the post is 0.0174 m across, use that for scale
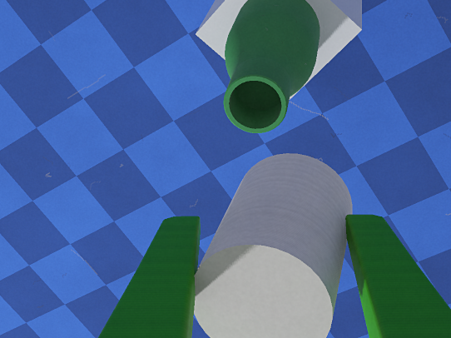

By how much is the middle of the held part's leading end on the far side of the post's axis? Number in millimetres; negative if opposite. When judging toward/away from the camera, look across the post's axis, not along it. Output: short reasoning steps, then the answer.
Leading end at (294, 205), post at (255, 105)
Gap along the axis ≈ 60.6 mm
Pushed straight on, it lands at (312, 78)
Its miss has a component of 38.0 px closer to the camera
Scale that way ≈ 3.48 px/mm
Offset = 38.0 / 3.48 = 10.9 mm
Answer: -10.9
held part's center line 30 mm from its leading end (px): (261, 301)
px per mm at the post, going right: 3.7
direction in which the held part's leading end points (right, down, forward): [0.24, -0.44, 0.86]
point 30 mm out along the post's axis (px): (238, 159)
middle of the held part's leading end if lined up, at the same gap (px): (216, 235)
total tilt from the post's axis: 6°
